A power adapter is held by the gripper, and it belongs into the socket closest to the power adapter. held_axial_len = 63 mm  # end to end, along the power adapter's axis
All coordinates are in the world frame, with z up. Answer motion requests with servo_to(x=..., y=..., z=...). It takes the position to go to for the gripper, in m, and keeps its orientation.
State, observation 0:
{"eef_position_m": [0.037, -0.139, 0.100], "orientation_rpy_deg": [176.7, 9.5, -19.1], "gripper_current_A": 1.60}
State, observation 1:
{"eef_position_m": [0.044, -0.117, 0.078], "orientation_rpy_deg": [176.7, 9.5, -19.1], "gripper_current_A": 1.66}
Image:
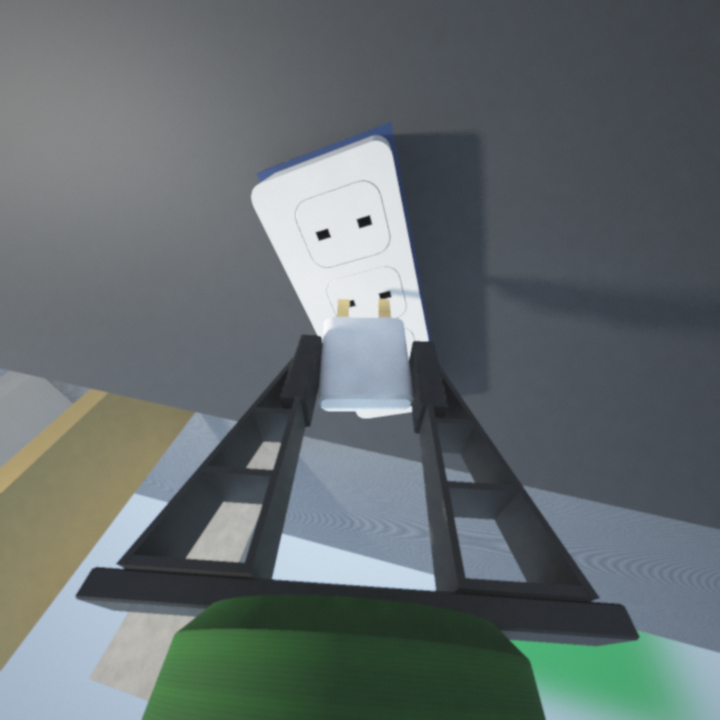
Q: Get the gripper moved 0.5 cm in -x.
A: servo_to(x=0.039, y=-0.117, z=0.078)
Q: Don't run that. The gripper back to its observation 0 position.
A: servo_to(x=0.037, y=-0.139, z=0.100)
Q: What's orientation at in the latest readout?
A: [176.7, 9.5, -19.1]
